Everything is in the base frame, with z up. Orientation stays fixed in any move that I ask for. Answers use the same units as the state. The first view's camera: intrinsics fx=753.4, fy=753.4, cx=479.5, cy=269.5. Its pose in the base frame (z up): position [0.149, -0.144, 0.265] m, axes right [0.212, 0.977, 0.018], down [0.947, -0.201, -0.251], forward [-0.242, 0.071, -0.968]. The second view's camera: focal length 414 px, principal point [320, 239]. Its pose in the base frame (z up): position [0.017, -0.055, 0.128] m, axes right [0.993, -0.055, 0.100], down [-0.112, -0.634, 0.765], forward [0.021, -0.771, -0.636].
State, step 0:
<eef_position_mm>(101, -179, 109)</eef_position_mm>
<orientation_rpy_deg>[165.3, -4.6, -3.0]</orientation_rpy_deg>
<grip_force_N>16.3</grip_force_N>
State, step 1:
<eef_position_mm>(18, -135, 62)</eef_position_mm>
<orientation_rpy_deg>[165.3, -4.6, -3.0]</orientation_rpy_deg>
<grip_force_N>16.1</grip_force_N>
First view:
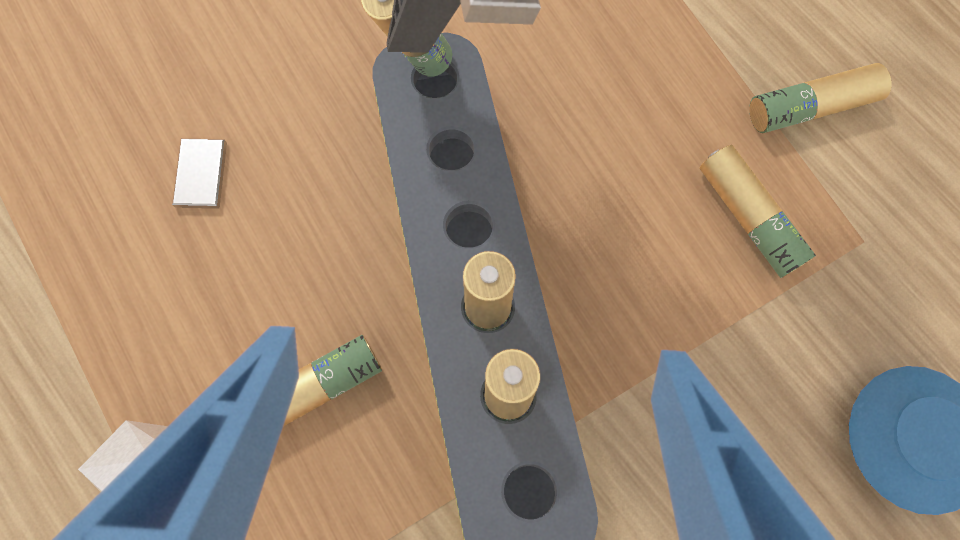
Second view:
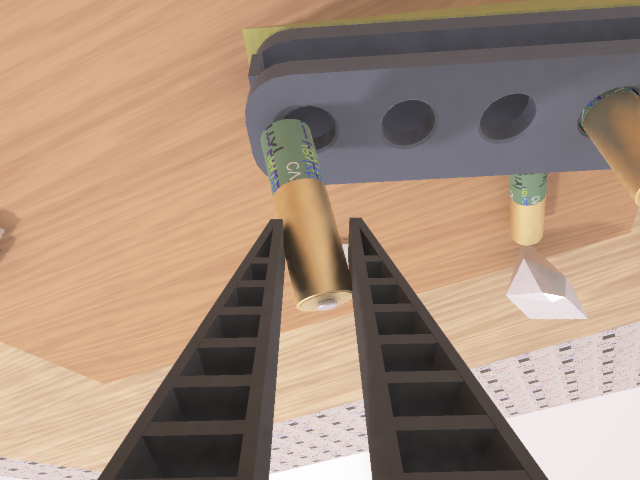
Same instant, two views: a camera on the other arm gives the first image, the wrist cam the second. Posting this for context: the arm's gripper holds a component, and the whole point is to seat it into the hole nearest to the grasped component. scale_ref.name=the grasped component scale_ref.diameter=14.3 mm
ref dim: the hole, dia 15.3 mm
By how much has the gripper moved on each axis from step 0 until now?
(-83, 44, -47)
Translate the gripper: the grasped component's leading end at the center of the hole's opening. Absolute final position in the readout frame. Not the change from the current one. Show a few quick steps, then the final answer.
Now at (18, -135, 62)
Move by (7, -1, -2)
x: 18 + 7 = 25
y: -135 - 1 = -136
z: 62 - 2 = 60
=> (25, -136, 60)
